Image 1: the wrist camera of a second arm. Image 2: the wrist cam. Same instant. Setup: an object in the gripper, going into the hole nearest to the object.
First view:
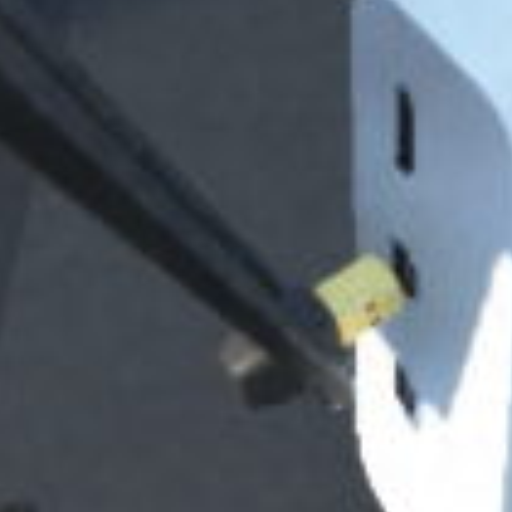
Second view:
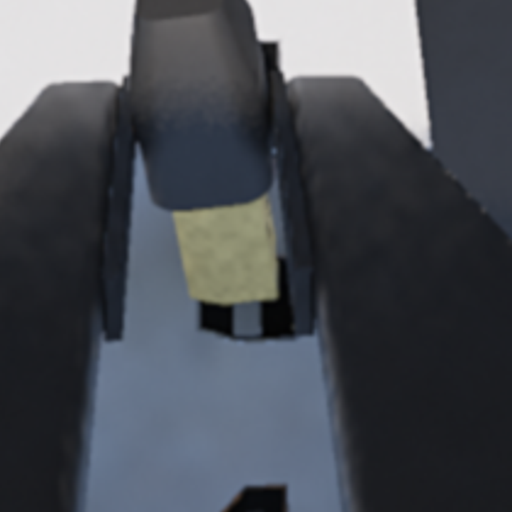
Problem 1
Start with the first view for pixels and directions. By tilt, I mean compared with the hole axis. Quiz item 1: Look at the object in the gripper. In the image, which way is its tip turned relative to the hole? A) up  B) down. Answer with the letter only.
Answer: A

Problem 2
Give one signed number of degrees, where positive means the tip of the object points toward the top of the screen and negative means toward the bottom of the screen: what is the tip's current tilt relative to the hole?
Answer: 13.2

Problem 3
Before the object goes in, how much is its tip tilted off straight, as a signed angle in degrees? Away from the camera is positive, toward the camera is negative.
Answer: -4.1°

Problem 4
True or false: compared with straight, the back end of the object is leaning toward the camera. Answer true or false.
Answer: false

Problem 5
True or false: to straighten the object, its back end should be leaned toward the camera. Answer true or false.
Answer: true

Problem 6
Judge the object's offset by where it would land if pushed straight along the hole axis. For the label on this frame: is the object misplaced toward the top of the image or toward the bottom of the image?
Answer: Bottom

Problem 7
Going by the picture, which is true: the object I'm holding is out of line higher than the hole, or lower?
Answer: lower
